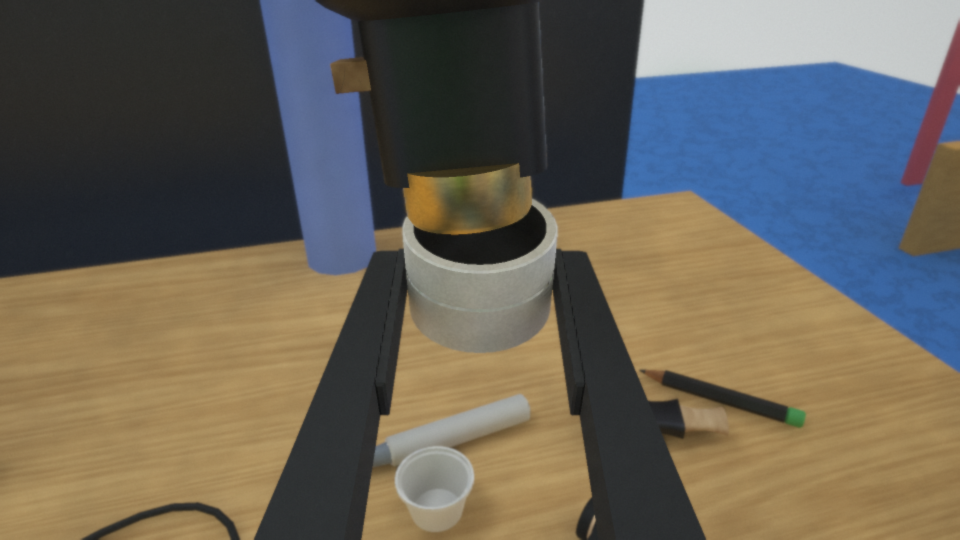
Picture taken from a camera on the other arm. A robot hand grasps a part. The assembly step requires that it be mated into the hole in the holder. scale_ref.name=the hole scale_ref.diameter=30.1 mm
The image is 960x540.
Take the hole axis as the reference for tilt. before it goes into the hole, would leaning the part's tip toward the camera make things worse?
yes
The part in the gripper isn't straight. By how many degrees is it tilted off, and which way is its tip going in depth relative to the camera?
13°, tip toward the camera
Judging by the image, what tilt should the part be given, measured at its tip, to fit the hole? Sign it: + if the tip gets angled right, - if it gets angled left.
-5°
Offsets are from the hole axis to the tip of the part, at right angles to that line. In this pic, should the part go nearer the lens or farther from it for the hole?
Farther
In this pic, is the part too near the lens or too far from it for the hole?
Too near
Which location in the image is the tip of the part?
x=470, y=212
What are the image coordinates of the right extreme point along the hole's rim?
x=546, y=224
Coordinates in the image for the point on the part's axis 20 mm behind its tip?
x=459, y=120
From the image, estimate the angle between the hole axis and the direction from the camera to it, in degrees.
57°
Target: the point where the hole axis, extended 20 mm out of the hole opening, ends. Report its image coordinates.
x=480, y=143
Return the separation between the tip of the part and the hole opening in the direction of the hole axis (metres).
0.0045 m
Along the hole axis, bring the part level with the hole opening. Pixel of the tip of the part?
x=470, y=229
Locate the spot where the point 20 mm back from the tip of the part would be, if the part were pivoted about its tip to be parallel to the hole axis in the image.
x=469, y=126
